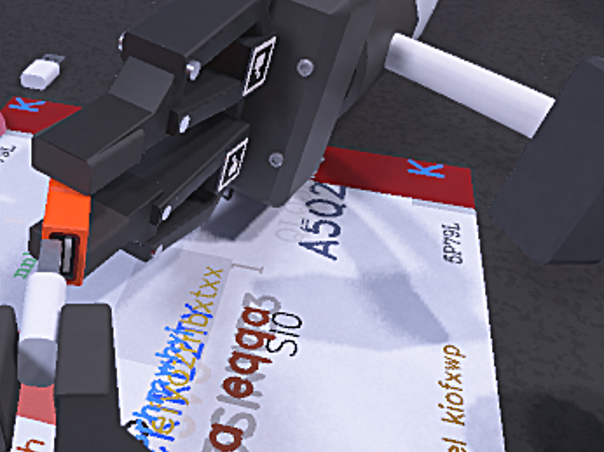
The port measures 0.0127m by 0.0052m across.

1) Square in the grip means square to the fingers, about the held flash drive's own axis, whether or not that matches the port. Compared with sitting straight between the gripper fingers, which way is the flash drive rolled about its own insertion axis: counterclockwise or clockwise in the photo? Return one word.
clockwise
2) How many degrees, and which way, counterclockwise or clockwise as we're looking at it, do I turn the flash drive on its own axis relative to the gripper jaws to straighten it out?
8 degrees counterclockwise
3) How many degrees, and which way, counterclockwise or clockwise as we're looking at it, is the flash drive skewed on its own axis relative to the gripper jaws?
8 degrees clockwise
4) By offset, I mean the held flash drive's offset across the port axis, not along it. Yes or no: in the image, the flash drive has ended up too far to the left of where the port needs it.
Yes
